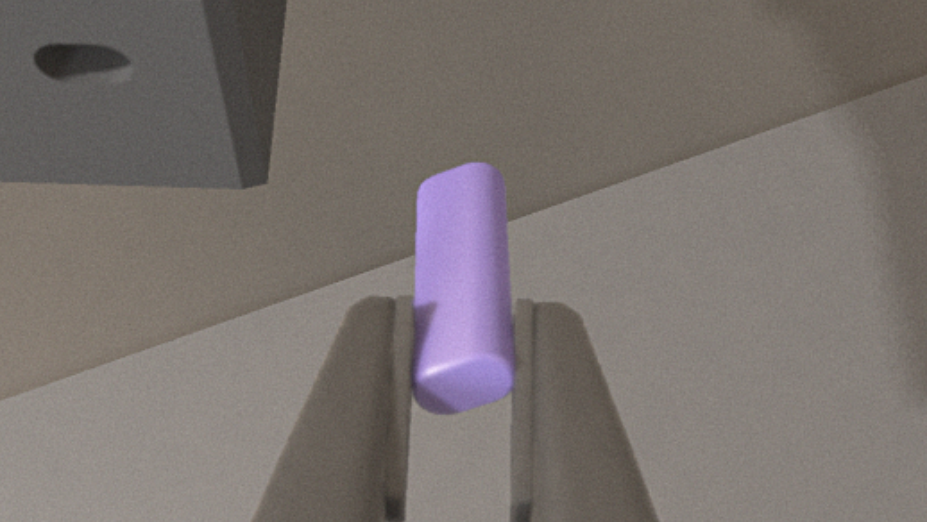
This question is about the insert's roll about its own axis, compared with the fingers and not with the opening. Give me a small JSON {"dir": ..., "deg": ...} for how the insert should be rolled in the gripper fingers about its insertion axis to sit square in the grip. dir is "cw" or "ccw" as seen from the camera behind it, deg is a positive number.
{"dir": "cw", "deg": 24}

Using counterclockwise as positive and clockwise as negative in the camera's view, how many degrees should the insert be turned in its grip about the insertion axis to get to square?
-24°

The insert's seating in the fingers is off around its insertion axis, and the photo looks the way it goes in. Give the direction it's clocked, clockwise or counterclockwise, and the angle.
counterclockwise, 24°

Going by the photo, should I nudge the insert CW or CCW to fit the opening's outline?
Nudge it 24° CW.

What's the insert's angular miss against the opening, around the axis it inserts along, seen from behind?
24 degrees counterclockwise

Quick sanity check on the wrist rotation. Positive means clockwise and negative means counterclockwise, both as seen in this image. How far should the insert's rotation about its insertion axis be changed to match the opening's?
24°

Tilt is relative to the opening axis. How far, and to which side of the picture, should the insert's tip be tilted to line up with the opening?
2° to the left

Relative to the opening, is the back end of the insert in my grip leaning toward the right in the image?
No

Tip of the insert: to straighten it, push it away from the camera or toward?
Toward

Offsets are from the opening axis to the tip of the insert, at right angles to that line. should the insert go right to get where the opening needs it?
no

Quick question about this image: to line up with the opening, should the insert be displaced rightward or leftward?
It should be displaced leftward.
